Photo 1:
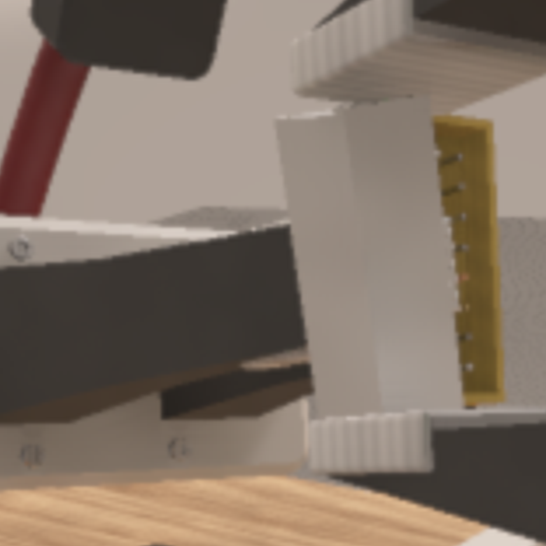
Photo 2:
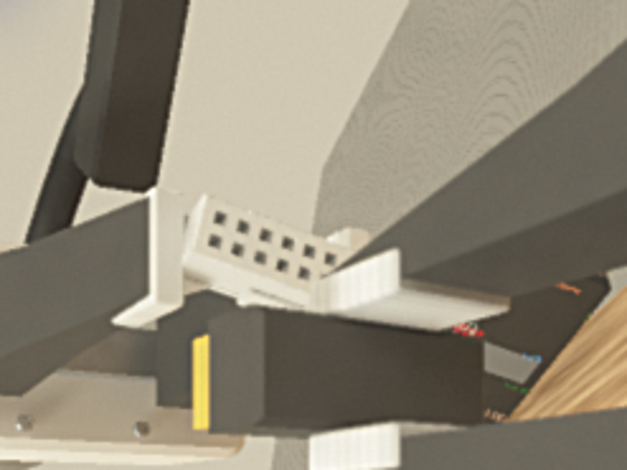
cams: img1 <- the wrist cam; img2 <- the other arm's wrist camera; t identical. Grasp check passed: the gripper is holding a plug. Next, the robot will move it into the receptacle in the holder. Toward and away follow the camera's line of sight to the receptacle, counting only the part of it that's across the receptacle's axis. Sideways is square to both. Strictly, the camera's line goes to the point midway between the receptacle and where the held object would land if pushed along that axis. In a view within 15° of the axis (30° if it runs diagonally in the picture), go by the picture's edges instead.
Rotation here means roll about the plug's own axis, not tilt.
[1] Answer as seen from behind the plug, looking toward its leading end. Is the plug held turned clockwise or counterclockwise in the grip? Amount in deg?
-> Counterclockwise, 13°
